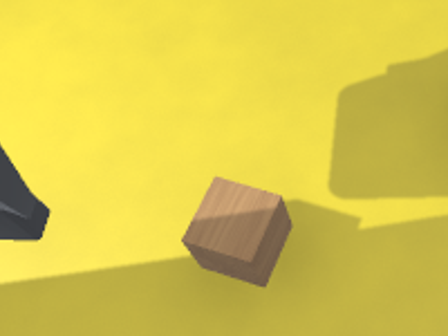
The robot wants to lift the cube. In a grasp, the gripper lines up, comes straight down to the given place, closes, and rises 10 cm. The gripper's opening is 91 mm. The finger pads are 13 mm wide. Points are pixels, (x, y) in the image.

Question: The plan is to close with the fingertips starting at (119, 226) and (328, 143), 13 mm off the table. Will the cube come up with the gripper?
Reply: No.
